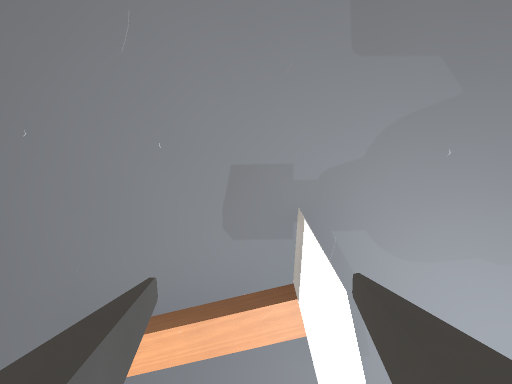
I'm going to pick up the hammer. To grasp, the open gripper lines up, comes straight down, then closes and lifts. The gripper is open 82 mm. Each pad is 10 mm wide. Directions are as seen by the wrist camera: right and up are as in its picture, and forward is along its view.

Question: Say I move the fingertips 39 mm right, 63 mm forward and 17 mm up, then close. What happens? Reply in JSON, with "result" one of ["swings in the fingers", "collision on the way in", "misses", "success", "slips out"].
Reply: {"result": "swings in the fingers"}
